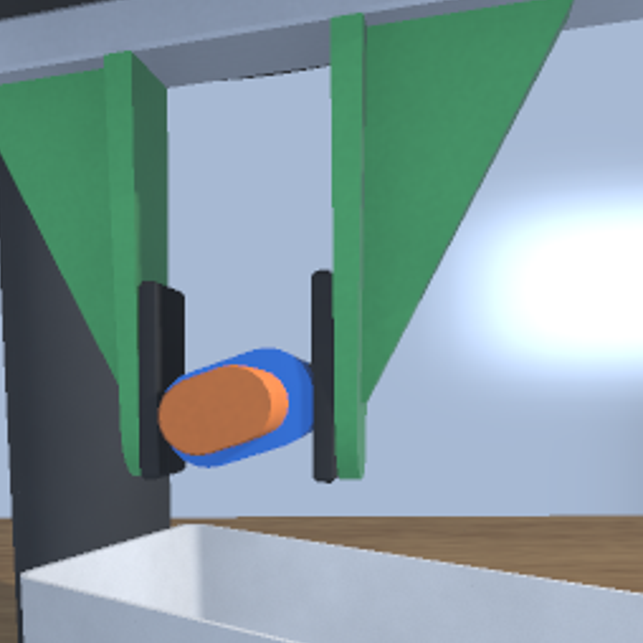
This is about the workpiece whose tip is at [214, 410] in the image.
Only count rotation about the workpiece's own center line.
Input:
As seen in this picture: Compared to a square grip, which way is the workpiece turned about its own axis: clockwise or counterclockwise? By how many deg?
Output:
Counterclockwise, 18°

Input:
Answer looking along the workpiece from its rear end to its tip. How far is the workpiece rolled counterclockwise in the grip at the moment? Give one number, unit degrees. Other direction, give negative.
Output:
-18
